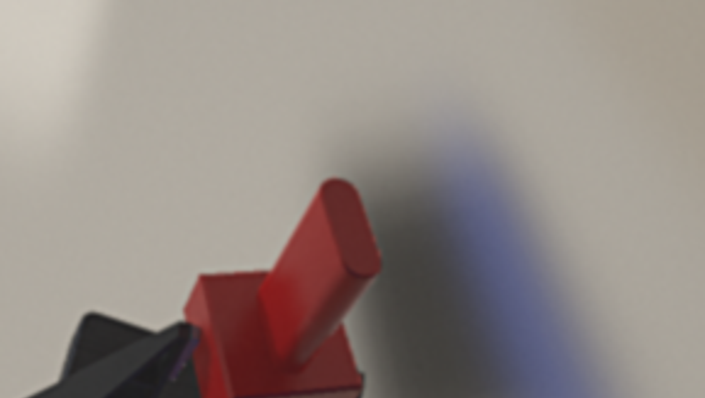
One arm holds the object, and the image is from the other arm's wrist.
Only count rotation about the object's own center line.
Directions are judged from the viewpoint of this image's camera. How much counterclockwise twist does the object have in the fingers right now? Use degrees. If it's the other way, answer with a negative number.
+20.0

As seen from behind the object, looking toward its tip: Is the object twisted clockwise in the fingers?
yes
